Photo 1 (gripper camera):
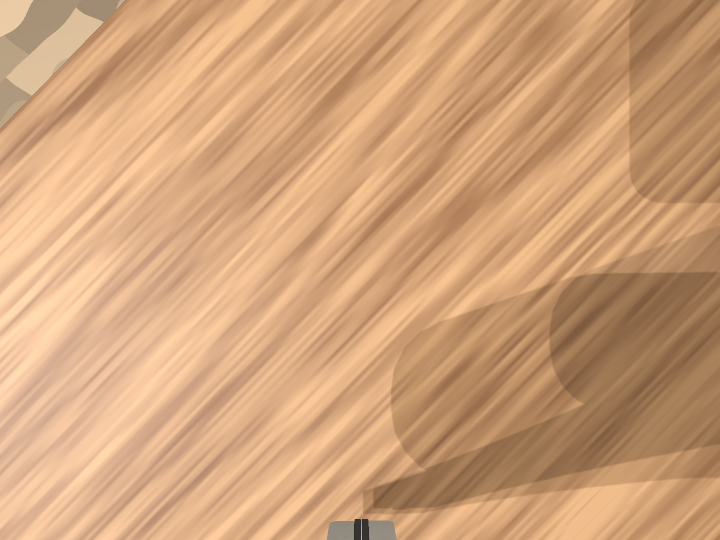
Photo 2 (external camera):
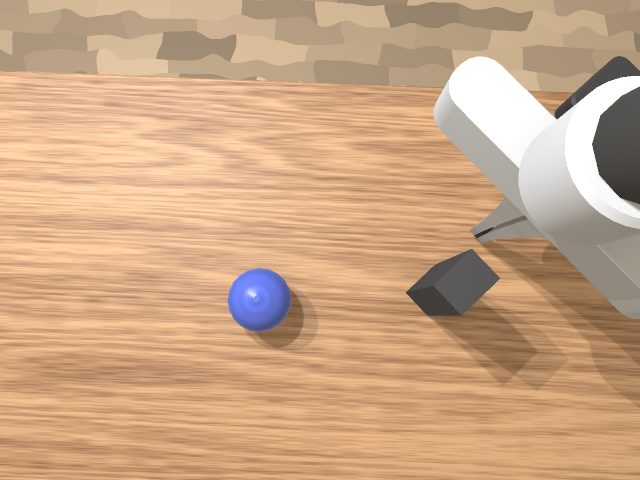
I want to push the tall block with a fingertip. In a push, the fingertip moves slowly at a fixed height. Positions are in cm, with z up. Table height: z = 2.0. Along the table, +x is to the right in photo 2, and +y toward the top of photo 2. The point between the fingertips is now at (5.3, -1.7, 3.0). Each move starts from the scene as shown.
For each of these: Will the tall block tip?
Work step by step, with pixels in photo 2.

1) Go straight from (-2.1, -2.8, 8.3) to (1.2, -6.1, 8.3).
Center of mass: (446, 286)
Path: (387, 239) to (439, 289)
The push is 6.3 cm up, and the edge of the base is 1.4 cm past the center of mass.
Tipping takes table friction over about 0.2, and most tables have more.
Answer: Yes.

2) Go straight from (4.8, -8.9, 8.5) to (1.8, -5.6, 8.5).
Center of mass: (446, 286)
Path: (499, 334) to (449, 282)
The push is 6.5 cm up, and the edge of the base is 1.2 cm past the center of mass.
Tipping takes table friction over about 0.2, and most tables have more.
Answer: Yes.
